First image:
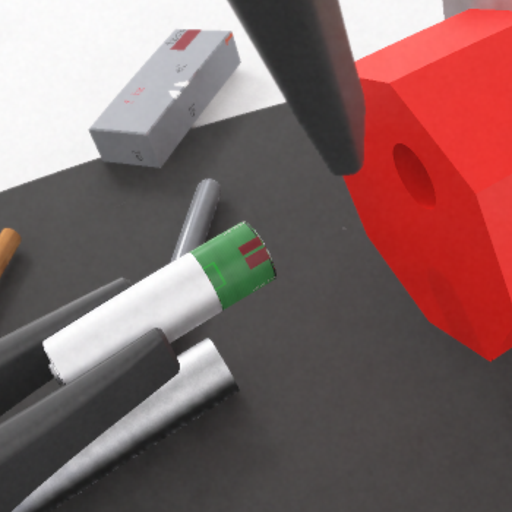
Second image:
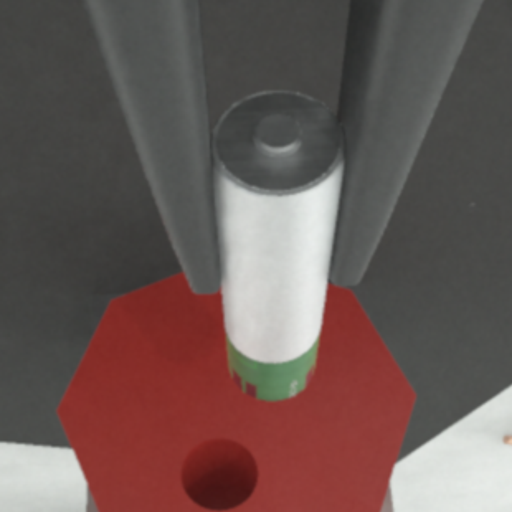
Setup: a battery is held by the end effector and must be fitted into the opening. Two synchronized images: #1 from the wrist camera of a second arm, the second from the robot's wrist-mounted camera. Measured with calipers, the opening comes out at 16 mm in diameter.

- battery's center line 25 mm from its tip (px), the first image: (159, 309)
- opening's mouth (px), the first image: (413, 176)
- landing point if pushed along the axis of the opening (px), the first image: (392, 175)
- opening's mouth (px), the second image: (219, 473)
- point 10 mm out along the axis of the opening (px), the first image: (374, 198)
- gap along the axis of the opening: 34.5 mm
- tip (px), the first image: (260, 249)
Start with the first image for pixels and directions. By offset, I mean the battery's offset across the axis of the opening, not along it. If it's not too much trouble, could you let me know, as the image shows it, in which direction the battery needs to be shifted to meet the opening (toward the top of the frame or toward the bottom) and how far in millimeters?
Toward the bottom of the frame, 2.6 mm
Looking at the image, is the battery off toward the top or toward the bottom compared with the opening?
It's off toward the top of the image.
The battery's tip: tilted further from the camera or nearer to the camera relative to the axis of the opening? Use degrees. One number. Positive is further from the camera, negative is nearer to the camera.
+2.1
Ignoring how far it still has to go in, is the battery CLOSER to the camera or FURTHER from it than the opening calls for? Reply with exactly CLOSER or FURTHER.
FURTHER
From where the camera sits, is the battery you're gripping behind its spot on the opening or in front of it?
Behind
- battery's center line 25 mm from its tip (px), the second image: (274, 277)
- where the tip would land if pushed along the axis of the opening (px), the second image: (265, 443)
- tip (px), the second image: (271, 363)
